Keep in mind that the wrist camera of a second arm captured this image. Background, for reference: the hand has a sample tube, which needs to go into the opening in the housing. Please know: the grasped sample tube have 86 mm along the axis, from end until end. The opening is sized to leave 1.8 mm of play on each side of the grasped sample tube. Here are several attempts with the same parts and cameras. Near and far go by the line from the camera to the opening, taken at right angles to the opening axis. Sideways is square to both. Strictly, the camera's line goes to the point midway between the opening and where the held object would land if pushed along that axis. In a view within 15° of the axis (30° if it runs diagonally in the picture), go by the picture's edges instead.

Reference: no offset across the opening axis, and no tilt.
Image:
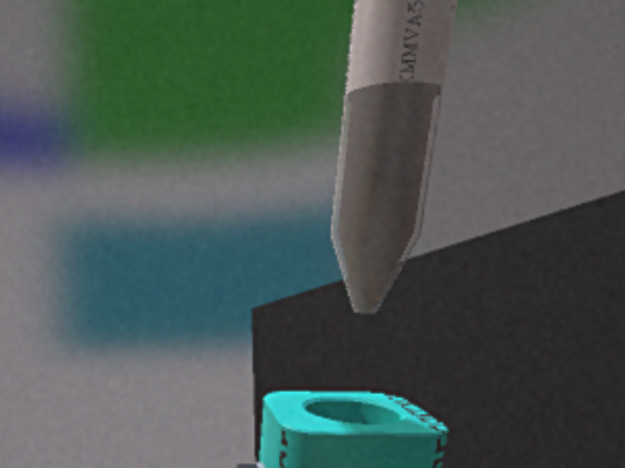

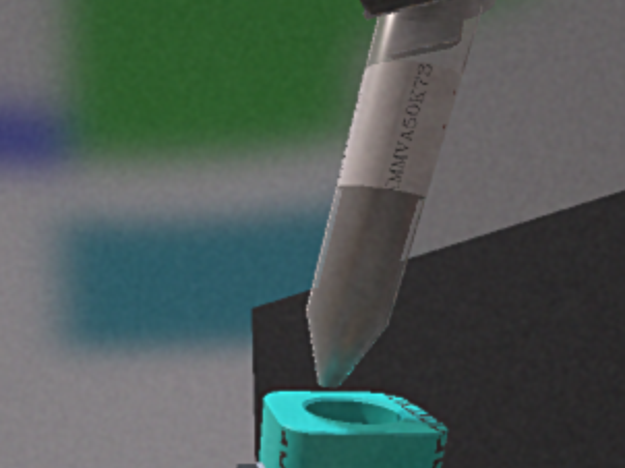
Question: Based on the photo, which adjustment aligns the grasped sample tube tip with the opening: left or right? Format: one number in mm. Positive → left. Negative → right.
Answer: -6.1
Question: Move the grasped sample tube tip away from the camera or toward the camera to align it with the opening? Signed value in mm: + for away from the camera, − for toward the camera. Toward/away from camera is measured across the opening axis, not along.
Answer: -0.5
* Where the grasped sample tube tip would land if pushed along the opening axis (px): (325, 405)
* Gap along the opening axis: 5.0 mm

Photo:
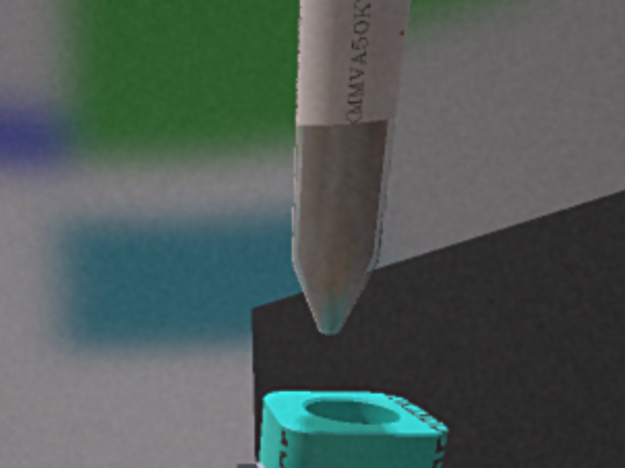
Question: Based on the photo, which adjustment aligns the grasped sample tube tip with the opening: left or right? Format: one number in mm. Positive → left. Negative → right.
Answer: -7.2
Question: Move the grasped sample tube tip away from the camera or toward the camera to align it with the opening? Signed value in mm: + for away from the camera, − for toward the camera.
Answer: -0.9
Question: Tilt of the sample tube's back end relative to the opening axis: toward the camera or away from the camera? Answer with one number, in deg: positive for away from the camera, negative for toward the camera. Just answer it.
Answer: -14.6
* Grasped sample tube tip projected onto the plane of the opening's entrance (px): (321, 404)
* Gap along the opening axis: 17.8 mm

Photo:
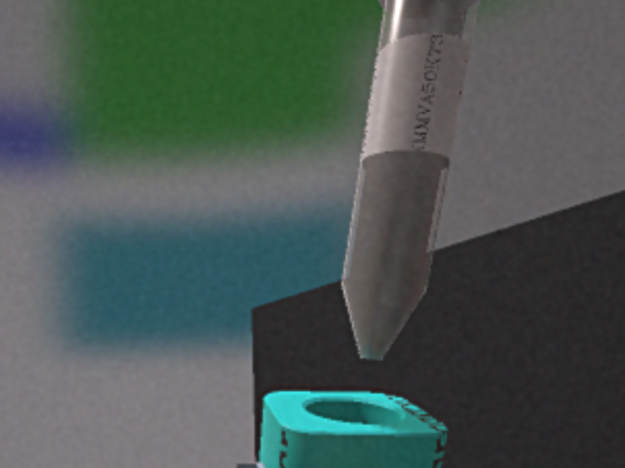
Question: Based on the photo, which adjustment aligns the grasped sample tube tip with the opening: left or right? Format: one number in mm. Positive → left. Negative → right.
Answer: 2.6
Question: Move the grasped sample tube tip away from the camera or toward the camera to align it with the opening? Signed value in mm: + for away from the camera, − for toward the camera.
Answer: -2.9
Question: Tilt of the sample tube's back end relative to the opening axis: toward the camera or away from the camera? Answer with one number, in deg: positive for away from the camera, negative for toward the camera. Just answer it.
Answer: 8.9
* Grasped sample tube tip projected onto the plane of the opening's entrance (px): (364, 407)
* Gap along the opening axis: 11.6 mm

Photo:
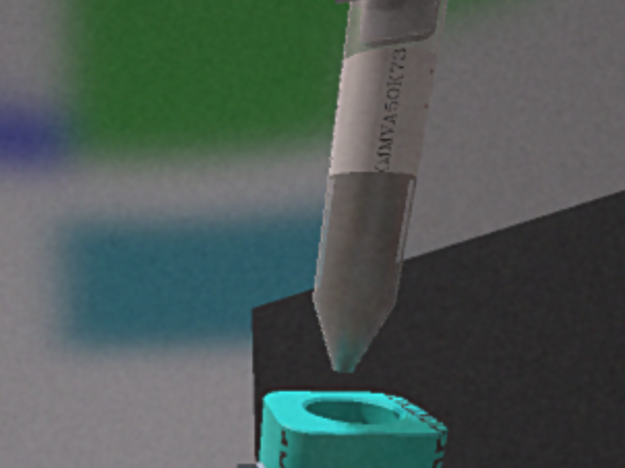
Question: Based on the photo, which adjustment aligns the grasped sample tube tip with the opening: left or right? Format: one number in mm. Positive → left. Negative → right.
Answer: -3.1
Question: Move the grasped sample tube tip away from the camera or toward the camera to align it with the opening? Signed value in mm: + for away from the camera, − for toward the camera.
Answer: -4.8
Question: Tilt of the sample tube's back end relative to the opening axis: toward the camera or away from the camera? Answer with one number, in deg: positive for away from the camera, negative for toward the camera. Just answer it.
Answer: 0.0
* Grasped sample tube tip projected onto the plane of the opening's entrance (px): (339, 402)
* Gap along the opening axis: 8.0 mm

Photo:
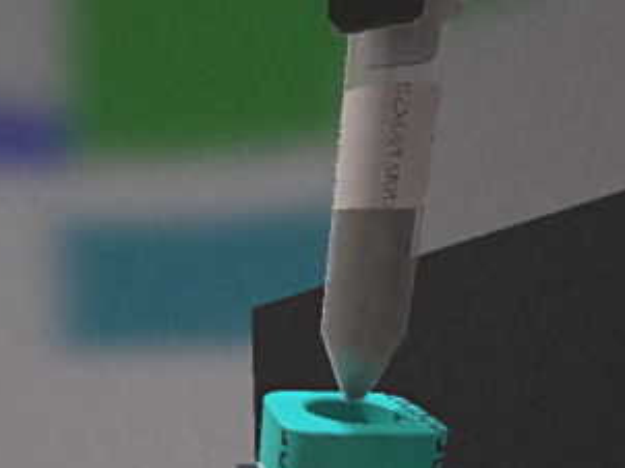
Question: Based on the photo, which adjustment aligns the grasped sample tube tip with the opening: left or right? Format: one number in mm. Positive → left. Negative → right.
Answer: 0.2
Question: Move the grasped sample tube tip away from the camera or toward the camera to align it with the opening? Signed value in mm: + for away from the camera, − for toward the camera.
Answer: -1.9
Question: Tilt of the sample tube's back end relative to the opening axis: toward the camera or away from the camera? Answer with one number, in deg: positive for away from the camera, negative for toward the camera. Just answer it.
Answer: -2.5
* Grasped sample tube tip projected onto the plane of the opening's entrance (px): (353, 407)
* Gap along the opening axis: 1.4 mm

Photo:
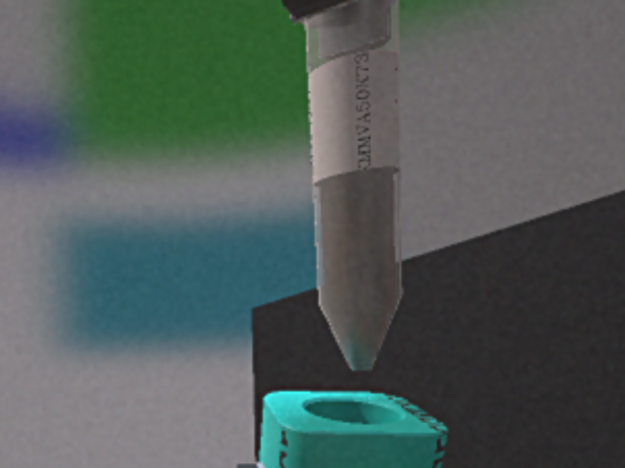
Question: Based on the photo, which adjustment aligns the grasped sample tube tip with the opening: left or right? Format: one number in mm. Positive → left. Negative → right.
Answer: 0.9
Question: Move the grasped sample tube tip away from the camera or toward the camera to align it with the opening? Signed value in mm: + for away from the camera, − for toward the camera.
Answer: -4.7
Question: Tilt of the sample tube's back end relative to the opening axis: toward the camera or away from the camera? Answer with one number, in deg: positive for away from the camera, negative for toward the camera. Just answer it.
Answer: 2.0
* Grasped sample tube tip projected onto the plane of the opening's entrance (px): (356, 404)
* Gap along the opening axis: 8.6 mm

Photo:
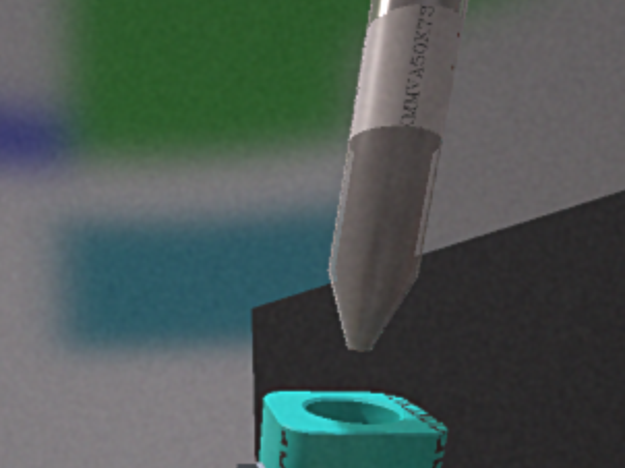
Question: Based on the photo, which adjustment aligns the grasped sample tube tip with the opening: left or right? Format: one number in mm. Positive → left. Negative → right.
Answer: -0.2
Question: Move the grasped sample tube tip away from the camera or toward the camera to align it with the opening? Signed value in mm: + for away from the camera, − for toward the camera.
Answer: 5.7
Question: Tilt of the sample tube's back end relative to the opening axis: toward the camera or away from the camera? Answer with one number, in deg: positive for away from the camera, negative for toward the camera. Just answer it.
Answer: 11.7
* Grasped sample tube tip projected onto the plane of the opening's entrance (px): (350, 415)
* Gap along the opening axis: 14.9 mm
